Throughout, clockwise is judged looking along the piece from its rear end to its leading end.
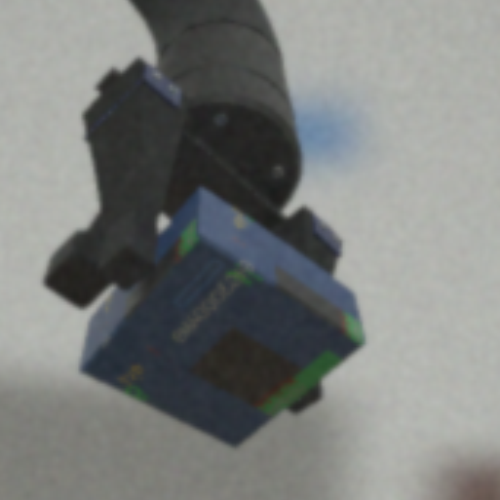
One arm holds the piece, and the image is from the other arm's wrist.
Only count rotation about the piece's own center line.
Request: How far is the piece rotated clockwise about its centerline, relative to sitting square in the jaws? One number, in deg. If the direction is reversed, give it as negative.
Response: 8
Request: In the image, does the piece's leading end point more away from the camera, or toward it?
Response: Toward
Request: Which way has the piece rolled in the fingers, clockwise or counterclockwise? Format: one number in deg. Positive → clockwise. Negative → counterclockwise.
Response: 8
